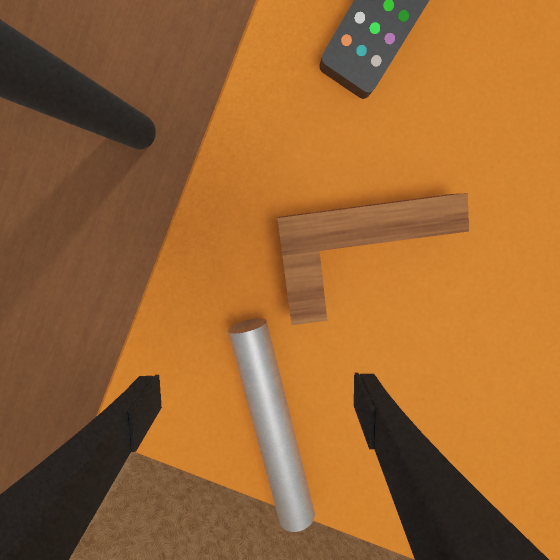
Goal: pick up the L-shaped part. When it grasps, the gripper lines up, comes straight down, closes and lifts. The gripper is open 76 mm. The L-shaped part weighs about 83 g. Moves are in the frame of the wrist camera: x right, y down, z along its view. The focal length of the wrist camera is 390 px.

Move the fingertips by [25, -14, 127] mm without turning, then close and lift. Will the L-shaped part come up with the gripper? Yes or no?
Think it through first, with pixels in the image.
Open fingertips: [248, 322] and [354, 320]
Their height above the table: 33 mm
Way in: clear.
Between the pads: nothing. They close 5 mm short of it.
Answer: No

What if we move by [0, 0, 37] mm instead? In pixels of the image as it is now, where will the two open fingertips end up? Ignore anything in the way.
[184, 369] and [339, 367]

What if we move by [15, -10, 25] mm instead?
[211, 353] and [376, 352]

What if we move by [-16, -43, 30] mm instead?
[145, 282] and [306, 280]

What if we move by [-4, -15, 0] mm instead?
[150, 353] and [342, 351]

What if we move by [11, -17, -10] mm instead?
[181, 351] and [387, 349]

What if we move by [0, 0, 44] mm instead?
[187, 366] and [337, 364]

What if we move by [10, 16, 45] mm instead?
[208, 397] and [357, 395]
